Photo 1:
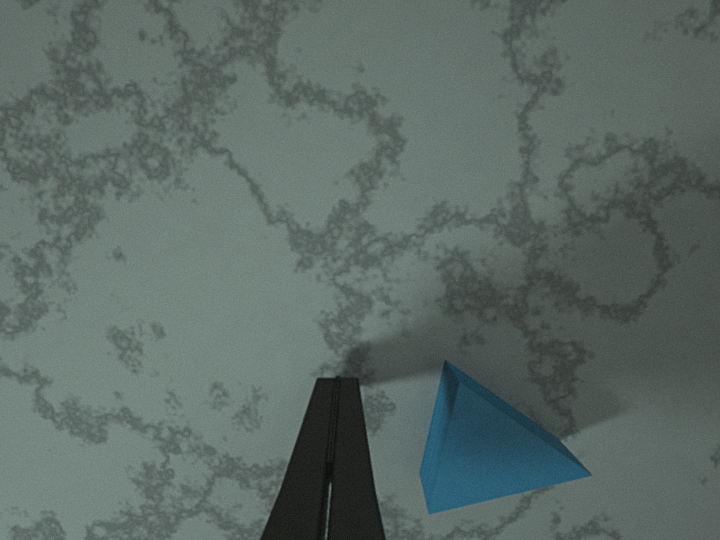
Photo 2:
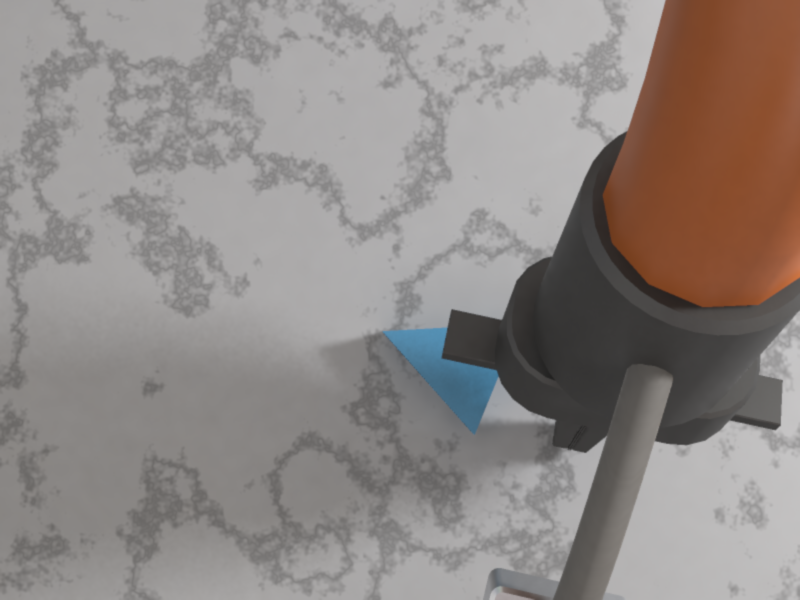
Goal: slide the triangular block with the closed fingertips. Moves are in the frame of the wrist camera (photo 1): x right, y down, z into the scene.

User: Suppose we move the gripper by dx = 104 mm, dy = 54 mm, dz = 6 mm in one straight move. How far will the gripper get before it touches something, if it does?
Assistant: About 30 mm
